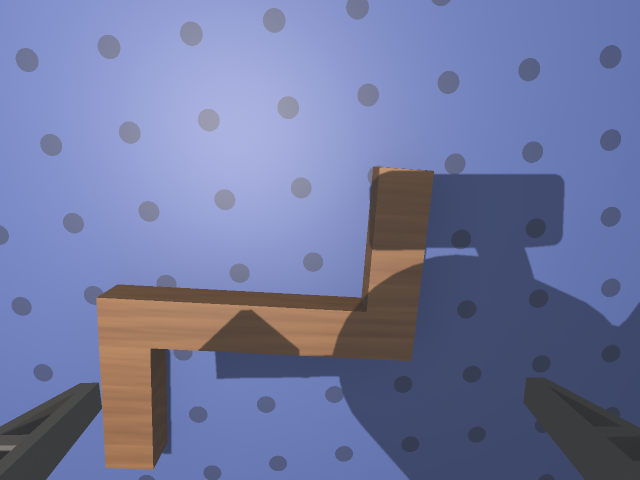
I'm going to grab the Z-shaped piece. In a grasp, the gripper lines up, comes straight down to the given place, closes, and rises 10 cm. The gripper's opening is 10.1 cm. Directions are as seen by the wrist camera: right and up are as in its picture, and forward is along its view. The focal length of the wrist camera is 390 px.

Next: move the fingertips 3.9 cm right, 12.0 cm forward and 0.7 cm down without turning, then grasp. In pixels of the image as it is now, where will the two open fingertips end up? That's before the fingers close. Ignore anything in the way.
(296, 320) and (481, 318)

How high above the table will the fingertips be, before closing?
0.8 cm

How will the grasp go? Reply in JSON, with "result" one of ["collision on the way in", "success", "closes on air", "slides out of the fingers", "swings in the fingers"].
{"result": "collision on the way in"}

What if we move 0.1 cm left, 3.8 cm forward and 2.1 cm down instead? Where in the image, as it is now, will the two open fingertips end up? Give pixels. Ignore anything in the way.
(161, 414) and (462, 410)

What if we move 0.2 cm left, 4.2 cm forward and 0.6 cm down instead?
(164, 363) and (456, 360)
